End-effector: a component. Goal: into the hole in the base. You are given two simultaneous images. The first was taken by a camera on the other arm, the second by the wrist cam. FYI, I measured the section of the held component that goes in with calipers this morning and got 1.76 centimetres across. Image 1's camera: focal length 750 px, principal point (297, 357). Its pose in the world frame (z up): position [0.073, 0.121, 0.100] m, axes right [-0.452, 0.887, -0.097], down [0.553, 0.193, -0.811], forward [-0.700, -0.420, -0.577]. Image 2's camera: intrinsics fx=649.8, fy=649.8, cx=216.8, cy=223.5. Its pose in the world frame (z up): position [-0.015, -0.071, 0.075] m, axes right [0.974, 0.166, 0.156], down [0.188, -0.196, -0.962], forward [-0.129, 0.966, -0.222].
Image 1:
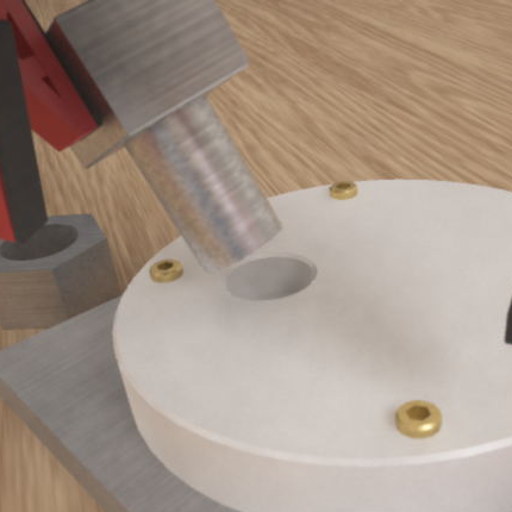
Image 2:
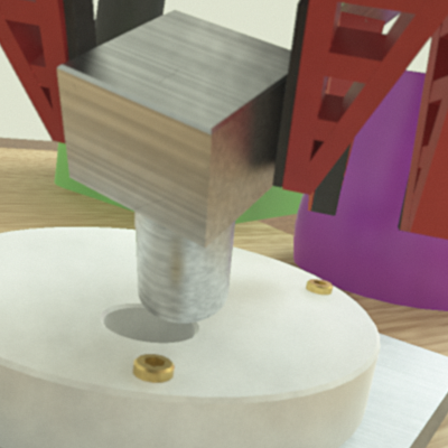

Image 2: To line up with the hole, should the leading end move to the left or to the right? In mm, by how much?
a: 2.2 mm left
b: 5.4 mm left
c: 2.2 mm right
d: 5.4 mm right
b
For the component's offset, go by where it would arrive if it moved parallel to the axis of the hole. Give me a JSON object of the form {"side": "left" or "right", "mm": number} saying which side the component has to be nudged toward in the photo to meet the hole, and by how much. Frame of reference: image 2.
{"side": "left", "mm": 5.4}
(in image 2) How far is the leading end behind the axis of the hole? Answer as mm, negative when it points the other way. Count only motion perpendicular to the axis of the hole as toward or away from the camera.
-2.3
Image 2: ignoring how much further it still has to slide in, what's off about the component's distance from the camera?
it's too close
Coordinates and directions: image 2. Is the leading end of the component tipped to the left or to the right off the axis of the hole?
Right
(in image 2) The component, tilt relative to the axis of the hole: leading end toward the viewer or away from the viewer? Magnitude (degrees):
28 degrees away
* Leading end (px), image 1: (244, 249)
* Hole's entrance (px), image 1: (269, 275)
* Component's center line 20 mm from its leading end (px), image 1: (187, 157)
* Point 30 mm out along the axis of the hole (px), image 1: (249, 131)
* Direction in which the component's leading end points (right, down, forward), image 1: [0.50, 0.81, 0.31]
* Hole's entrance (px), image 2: (150, 321)
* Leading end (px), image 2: (183, 288)
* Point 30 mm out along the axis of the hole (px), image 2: (171, 174)
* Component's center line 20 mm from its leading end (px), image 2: (185, 208)
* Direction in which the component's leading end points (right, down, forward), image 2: [-0.05, 0.76, 0.65]
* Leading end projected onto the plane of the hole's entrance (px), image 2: (176, 329)
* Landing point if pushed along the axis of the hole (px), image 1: (250, 288)
